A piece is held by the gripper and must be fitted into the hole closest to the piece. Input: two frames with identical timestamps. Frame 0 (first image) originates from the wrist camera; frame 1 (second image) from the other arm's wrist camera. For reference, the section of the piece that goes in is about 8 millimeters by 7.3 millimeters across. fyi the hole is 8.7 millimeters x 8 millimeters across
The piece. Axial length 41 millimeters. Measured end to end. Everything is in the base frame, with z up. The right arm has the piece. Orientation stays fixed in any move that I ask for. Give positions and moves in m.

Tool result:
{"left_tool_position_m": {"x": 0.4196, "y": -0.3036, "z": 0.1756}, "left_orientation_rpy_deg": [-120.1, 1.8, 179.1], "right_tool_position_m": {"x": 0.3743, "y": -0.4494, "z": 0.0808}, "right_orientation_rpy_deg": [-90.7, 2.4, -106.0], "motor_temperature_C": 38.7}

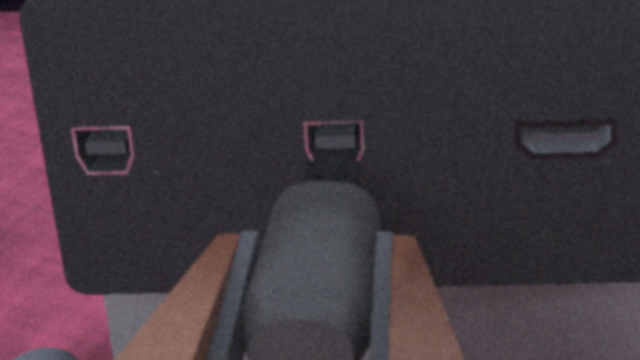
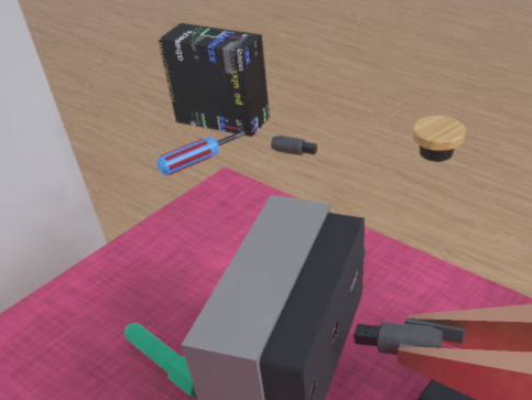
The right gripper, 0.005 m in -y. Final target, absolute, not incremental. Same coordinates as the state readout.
{"x": 0.3743, "y": -0.4544, "z": 0.0808}
